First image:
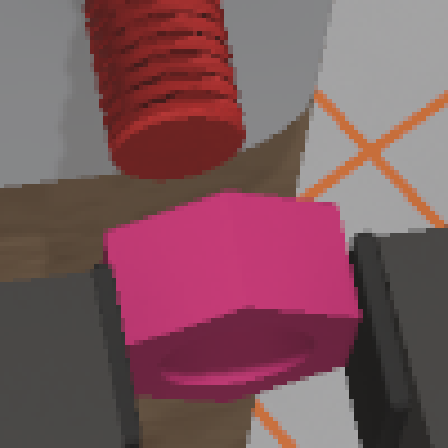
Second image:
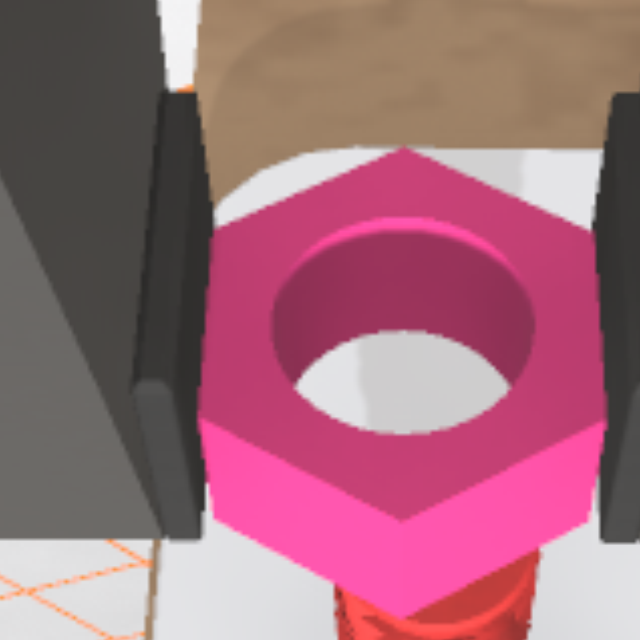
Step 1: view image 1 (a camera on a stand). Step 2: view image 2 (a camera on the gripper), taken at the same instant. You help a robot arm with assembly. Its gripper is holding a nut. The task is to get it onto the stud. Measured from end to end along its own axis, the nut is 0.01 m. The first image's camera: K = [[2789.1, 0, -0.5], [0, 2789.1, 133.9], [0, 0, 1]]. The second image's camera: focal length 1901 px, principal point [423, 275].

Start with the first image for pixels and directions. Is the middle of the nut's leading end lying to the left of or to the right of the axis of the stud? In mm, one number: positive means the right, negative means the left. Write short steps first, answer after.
Leading end at [216, 242], stud at [178, 149]
Gap along the axis ≈ 7.9 mm
Pushed straight on, it lands at [200, 159]
Its miss has a component of 19.6 px to the right
Scale that way ≈ 11.97 px/mm
Offset = 19.6 / 11.97 = 1.6 mm
Final answer: +1.6
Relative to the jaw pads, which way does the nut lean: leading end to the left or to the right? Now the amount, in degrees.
0 degrees
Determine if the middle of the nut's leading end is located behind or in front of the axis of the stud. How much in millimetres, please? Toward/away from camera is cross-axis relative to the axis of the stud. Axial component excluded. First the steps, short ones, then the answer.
The first image: leading end at [216, 242], stud at [178, 149]
The second image: leading end at [402, 430], stud at [436, 533]
Let g be the gap along the axis, d the offset away from the first image's camera, and s the offset to the right in the first image
s ≈ 1.6 mm
In the first image it looks 8.1 mm out along the axis: 0.89 g + 0.46 d = 8.1
In the second image it looks 5.3 mm out along the axis: 0.42 g + 0.89 d - 0.16 s = 5.3
Solving: g = 7.8 mm, d = 2.6 mm
Final answer: behind, 2.6 mm
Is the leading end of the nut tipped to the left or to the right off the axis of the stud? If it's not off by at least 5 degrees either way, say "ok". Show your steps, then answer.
Leading end at [216, 242]
10 mm back along its center line: [236, 354]
If it were straight, that would be at [237, 352]
The difference has a component of 1.1 px to the left
At about 12.34 px/mm, that's 1.1 / 12.34 = 0.1 mm
Its rear end leans asin(0.1 / 10) = 1° that way, so its leading end points to the right
Final answer: ok
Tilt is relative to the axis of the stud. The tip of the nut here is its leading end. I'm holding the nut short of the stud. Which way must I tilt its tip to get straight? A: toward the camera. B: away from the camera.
B
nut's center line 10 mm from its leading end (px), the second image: [403, 323]
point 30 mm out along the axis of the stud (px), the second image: [449, 232]
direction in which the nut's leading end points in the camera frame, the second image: [-0.01, 0.59, 0.81]
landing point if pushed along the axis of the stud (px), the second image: [401, 496]
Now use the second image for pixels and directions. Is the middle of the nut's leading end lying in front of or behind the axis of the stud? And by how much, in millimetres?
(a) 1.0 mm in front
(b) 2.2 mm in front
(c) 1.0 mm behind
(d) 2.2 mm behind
d
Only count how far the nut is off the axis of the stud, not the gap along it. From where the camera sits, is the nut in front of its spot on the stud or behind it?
behind
